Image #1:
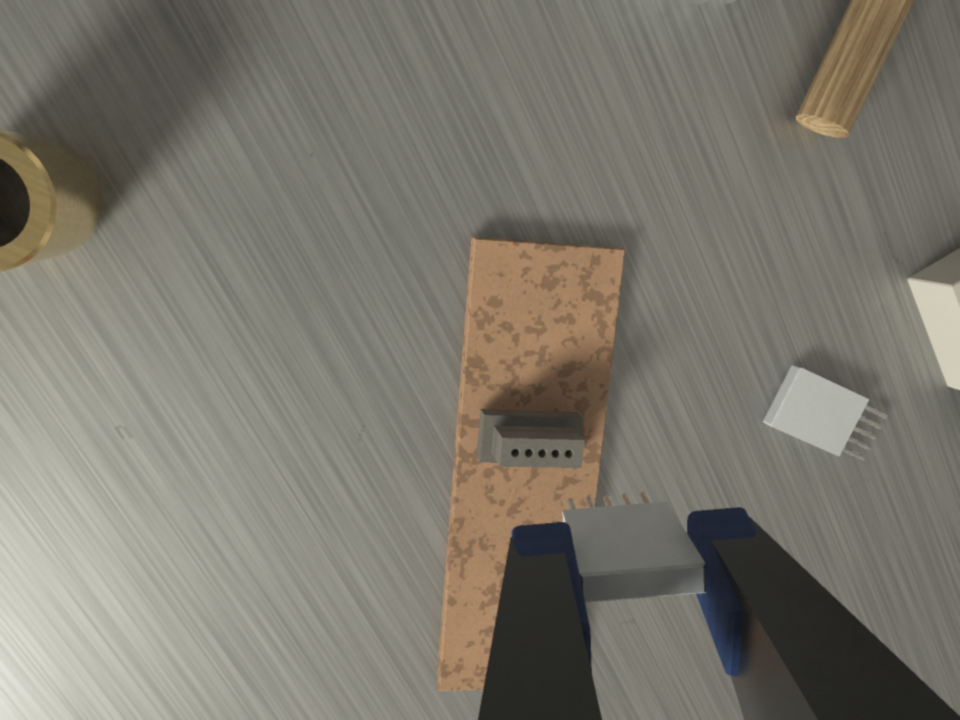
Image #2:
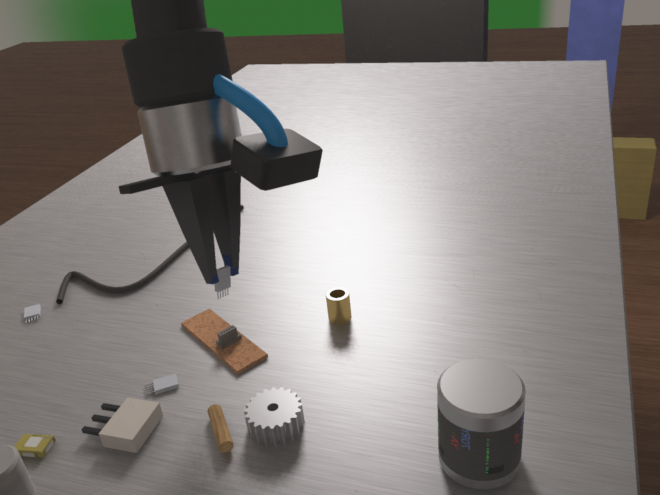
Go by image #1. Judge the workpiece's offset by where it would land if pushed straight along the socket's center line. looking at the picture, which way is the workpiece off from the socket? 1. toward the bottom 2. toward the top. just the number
2
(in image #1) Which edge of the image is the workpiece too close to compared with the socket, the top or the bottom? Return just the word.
top
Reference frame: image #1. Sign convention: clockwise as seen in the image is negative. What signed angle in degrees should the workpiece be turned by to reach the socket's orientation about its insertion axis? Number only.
-10
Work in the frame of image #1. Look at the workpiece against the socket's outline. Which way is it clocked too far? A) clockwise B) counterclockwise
B
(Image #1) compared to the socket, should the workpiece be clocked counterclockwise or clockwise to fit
clockwise
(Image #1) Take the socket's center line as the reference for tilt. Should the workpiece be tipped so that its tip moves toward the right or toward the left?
Its tip should move toward the left.
